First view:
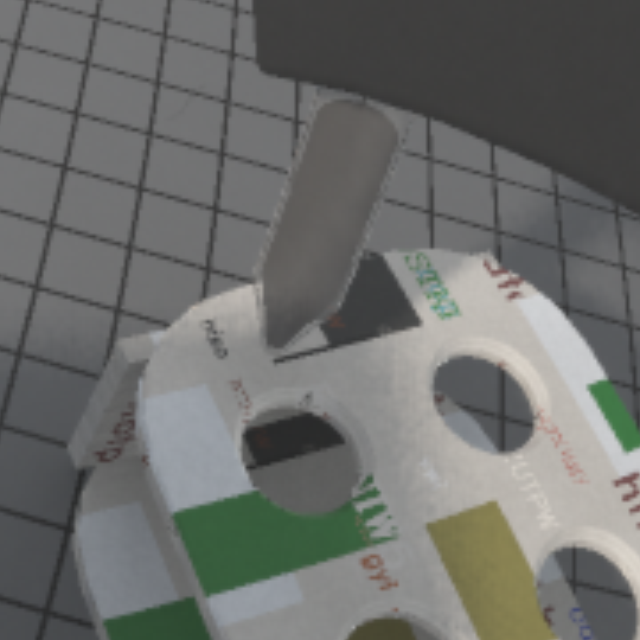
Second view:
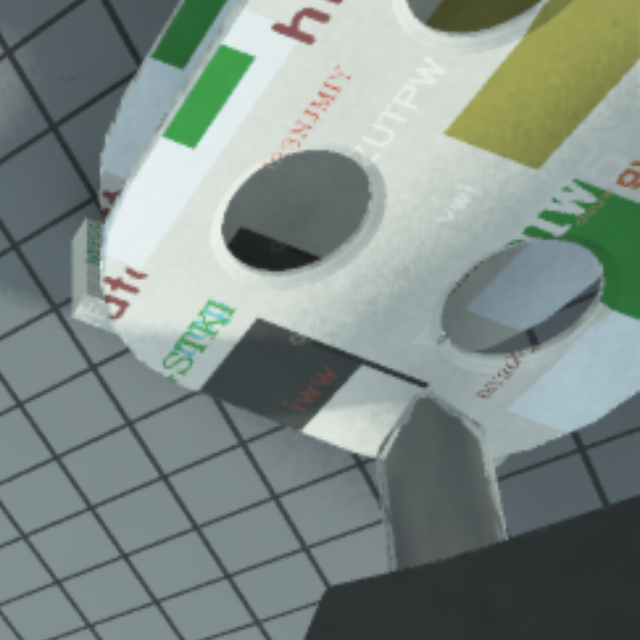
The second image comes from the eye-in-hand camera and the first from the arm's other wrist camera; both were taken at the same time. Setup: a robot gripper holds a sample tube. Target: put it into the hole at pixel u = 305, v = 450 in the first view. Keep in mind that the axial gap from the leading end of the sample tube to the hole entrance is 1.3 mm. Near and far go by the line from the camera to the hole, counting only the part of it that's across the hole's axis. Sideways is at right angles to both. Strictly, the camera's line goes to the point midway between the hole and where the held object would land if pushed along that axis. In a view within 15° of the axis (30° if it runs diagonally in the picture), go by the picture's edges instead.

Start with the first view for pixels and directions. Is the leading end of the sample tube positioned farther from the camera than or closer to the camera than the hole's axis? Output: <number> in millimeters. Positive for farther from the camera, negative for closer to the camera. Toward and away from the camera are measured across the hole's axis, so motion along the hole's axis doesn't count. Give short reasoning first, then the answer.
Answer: The first view: leading end at (272, 347), hole at (305, 450)
The second view: leading end at (424, 399), hole at (522, 307)
Let g be the gap along the axis, d the offset away from the first view's camera, and s the offset to the right in the first view
s ≈ -8.5 mm
In the first view it looks 6.5 mm out along the axis: 0.65 g + 0.76 d + 0.03 s = 6.5
In the second view it looks 4.8 mm out along the axis: 0.54 g - 0.31 d - 0.78 s = 4.8
Solving: g = 1.1 mm, d = 7.9 mm
Answer: 7.9
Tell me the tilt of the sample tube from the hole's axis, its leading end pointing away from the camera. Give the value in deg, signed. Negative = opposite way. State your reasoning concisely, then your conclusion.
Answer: If it were straight, the sample tube would be seen about 43° from end-on
It's seen about 47° from end-on
Its tail end leans 47 - 43 = 4° farther from the camera, so its leading end points closer to the camera
Answer: -4
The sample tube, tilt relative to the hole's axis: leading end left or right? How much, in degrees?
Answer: Right, 5°
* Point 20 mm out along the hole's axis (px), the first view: (387, 322)
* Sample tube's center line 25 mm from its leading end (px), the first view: (348, 153)
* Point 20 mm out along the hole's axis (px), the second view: (574, 414)
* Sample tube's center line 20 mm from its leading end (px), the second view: (442, 526)
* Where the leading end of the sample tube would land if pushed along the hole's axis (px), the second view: (422, 393)
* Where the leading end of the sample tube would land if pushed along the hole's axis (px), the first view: (268, 354)
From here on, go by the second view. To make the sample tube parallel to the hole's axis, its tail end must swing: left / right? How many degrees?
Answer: Right, 5°
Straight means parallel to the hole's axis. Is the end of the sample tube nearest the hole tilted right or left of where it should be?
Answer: right
